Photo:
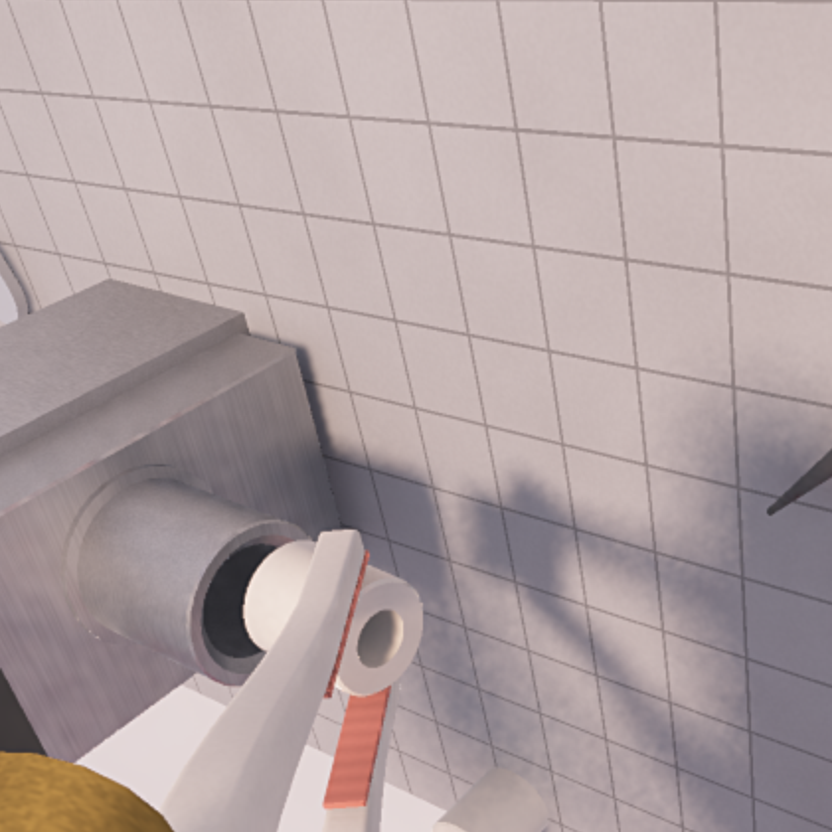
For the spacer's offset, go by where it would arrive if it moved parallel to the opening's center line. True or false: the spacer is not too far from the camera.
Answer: True
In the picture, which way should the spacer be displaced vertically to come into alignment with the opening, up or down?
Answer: Down
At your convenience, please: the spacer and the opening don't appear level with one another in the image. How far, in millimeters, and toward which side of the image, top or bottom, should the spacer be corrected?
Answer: Toward the bottom, 3.0 mm
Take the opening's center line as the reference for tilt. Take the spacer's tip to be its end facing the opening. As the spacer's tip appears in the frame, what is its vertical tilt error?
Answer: Tip tilted up
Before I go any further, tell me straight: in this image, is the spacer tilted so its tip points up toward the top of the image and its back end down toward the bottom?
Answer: Yes
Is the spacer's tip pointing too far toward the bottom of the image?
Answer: No
